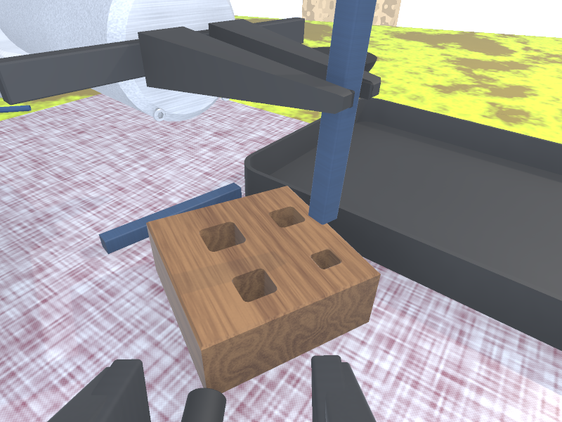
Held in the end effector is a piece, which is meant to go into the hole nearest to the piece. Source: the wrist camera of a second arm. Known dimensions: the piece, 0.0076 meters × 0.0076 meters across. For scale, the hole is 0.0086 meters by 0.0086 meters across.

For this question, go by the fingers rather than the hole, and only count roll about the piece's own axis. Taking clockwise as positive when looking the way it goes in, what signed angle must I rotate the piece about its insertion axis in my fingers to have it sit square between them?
-10°
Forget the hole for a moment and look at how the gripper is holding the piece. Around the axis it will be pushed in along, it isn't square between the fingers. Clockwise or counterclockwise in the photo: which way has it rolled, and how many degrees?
clockwise, 10 degrees
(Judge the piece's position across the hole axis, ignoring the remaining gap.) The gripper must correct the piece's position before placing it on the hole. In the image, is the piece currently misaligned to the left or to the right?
To the left
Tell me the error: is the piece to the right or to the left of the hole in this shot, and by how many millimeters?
To the left, 2.9 millimeters
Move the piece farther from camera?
No
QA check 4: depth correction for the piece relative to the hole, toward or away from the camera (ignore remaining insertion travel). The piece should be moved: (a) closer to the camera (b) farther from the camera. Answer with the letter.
a
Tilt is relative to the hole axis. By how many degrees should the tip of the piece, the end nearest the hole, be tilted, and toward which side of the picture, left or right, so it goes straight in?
2° to the right
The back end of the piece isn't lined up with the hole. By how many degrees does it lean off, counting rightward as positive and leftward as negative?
+2°
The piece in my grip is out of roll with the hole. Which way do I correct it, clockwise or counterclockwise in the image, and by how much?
Clockwise, by 10°.
